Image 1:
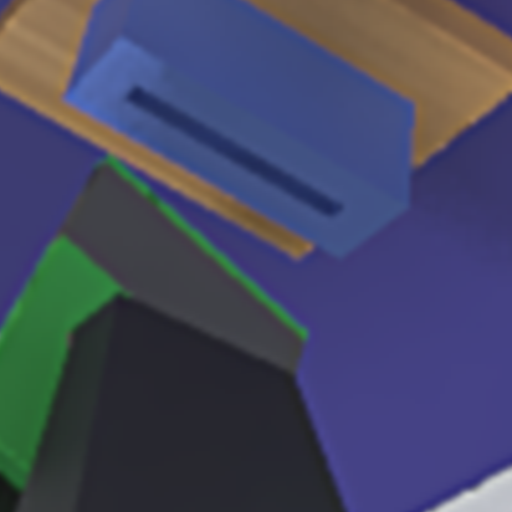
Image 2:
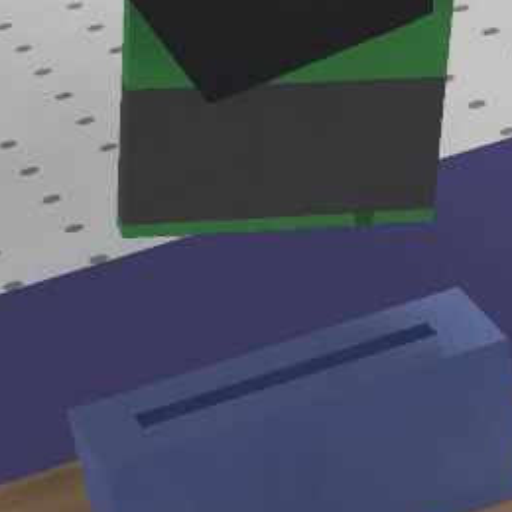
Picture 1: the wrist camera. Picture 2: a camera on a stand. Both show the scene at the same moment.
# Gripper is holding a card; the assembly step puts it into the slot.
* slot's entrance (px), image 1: (235,153)
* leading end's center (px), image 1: (202,248)
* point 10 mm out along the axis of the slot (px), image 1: (220,236)
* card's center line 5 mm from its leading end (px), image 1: (187,284)
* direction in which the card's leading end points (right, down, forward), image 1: [0.29, -0.40, 0.87]
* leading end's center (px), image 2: (276,224)
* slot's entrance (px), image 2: (286,374)
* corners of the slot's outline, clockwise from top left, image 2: (133,415), (426,322), (437,333), (142,428)
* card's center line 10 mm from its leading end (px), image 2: (284,103)
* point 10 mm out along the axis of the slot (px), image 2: (262,258)
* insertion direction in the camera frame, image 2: [0.16, 0.83, 0.53]
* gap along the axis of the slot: 12.3 mm
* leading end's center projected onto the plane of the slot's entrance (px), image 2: (305,368)
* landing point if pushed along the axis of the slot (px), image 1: (222,145)

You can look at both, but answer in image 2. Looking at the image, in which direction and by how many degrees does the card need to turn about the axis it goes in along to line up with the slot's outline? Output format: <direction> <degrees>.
counterclockwise 5

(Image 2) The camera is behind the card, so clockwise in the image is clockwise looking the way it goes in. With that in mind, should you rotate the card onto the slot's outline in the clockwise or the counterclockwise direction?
Rotate it in the counterclockwise direction.

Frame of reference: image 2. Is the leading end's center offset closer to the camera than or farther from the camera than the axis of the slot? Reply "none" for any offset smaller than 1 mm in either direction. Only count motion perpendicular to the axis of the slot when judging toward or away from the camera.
none

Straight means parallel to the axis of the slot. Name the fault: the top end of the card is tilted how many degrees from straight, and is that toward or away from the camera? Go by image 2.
5 degrees toward the camera

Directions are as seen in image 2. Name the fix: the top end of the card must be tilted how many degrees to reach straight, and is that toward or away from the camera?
5 degrees away from the camera

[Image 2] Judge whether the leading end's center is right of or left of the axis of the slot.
right

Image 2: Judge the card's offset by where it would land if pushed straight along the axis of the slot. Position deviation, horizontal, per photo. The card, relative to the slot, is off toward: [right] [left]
Right

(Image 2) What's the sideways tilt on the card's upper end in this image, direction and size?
Right, 14°

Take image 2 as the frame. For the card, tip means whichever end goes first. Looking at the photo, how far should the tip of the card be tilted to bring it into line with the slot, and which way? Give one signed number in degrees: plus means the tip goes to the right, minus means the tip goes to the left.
14°

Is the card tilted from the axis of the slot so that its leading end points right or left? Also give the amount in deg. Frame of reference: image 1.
right, 8°

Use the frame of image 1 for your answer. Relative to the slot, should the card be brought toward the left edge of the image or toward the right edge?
It should be brought toward the right edge.
